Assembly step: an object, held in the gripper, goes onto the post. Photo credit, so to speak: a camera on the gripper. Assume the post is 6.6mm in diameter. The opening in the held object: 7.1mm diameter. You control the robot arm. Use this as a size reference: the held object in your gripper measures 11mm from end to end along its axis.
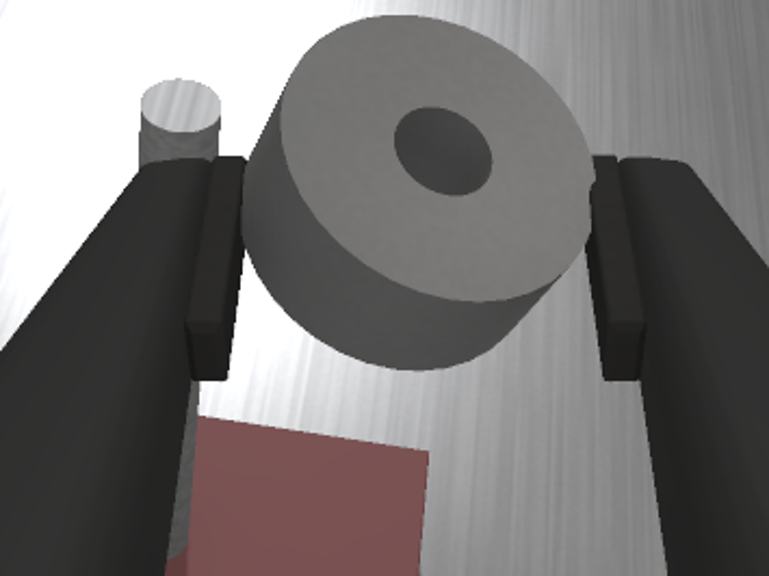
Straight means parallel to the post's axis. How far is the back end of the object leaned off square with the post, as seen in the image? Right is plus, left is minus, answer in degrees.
12.8°

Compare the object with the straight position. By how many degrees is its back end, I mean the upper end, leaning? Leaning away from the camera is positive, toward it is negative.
-11.4°

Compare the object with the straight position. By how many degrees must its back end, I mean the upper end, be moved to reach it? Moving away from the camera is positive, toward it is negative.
+11.4°

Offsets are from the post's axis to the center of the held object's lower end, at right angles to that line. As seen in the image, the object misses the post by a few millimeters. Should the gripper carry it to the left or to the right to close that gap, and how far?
To the left, 17 mm

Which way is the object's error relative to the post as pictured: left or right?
Right

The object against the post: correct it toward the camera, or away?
away

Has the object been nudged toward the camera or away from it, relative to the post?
Toward it
